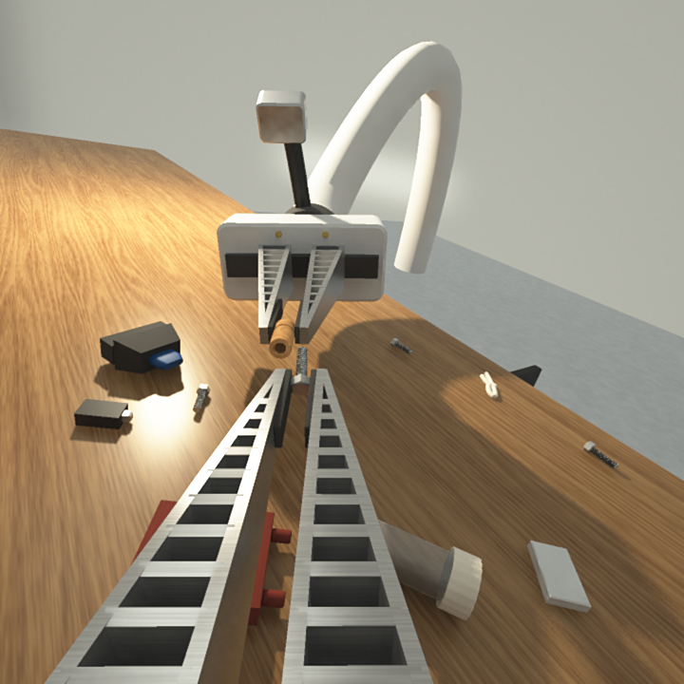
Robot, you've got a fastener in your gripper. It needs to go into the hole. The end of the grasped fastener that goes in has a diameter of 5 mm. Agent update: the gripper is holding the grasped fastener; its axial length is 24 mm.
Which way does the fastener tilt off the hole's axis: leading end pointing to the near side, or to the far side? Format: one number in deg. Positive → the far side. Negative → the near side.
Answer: -13.1
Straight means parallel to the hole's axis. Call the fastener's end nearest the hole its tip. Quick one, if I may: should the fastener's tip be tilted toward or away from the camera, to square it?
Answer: Away
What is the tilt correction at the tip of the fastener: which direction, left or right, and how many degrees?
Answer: Right, 5.2°
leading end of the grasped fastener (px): (302, 350)
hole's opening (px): (280, 348)
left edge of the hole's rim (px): (274, 347)
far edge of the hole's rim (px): (279, 353)
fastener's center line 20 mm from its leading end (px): (301, 382)
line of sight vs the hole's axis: 29.0°
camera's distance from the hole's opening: 18.7 cm
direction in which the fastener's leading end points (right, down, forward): [-0.04, -0.65, 0.76]
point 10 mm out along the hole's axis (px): (277, 359)
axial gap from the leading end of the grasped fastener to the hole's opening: 1 mm
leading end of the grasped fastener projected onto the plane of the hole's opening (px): (302, 349)
